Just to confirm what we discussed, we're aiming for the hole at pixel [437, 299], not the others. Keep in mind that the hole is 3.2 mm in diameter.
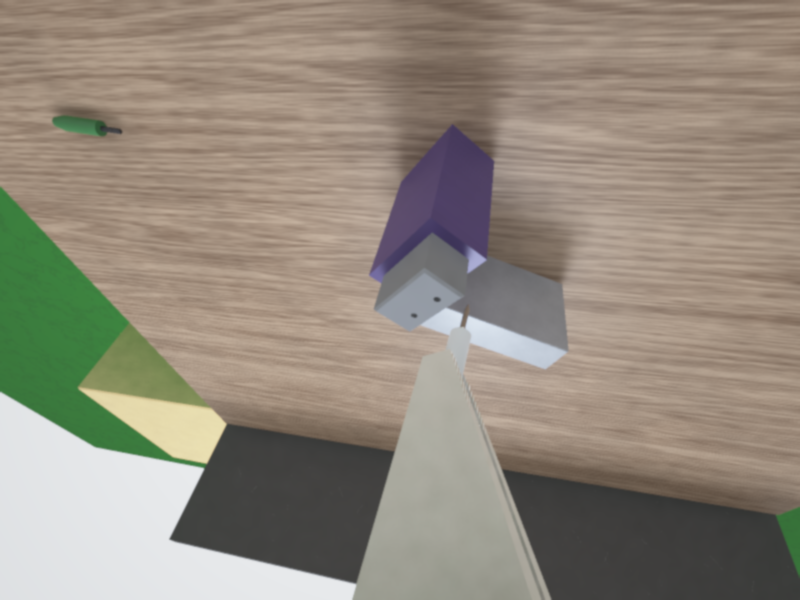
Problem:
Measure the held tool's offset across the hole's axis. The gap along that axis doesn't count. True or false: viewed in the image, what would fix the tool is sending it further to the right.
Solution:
False
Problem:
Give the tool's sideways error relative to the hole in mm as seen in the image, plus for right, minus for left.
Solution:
+12.1 mm
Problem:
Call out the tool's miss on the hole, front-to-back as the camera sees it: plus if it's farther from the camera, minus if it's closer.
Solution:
-19.0 mm
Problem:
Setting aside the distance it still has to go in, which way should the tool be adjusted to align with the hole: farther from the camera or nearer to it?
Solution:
Farther
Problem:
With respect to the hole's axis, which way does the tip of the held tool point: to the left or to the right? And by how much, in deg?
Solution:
Right, 6 degrees
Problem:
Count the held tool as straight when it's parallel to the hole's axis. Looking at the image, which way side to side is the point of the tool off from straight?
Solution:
Right
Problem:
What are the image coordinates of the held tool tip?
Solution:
(468, 304)
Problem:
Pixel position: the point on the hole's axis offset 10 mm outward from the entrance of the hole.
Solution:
(433, 317)
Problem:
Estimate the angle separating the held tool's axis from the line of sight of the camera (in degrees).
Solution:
46 degrees
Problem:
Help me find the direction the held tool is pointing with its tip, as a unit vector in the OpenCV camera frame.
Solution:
[0.29, -0.70, 0.65]
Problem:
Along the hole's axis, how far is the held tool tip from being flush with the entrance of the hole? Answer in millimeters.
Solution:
16.9 mm
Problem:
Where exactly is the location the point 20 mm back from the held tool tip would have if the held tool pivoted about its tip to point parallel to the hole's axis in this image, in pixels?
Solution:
(463, 350)
